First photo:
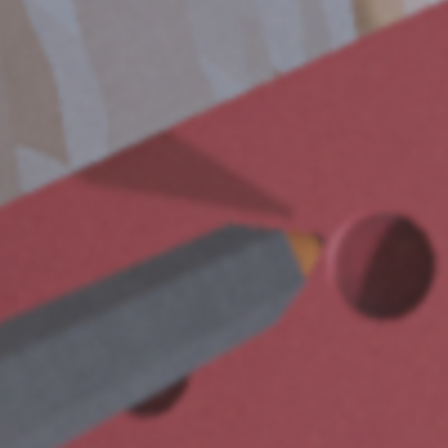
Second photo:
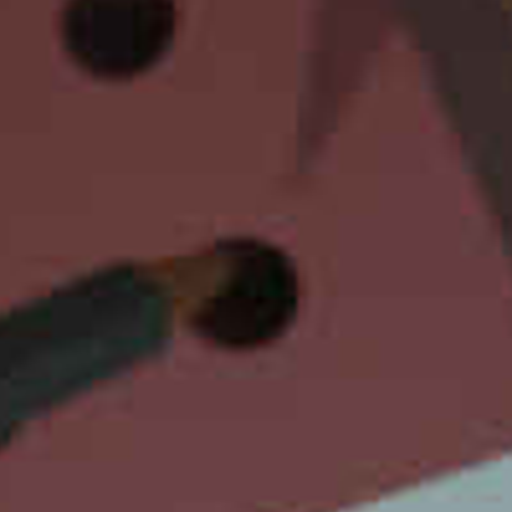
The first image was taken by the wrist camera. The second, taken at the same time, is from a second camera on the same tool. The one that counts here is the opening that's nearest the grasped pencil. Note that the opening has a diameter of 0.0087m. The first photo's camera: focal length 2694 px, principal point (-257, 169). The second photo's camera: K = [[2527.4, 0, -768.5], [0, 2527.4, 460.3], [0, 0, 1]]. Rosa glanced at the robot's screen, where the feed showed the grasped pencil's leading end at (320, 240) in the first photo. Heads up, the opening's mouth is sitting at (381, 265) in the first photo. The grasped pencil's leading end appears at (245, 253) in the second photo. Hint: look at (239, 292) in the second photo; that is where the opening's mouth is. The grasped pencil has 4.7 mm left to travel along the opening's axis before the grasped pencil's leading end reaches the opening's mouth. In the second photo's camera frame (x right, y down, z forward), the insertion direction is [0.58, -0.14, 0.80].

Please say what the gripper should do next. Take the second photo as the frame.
Swing the grasped pencil's rear end 11° to the right and 10° toward the top of the picture, pivoting on its leading end. Shift the grasped pencil 0.1 cm to the left and 0.3 cm toward the bottom of the picture. Then guide it straight in.
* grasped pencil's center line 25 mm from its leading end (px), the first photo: (226, 286)
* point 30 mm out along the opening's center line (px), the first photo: (213, 236)
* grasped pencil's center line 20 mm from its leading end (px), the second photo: (111, 319)
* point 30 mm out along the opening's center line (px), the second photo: (120, 328)
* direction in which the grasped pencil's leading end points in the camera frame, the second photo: [0.72, -0.28, 0.63]
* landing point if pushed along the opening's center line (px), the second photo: (261, 249)
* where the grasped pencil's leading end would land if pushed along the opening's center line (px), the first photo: (344, 244)
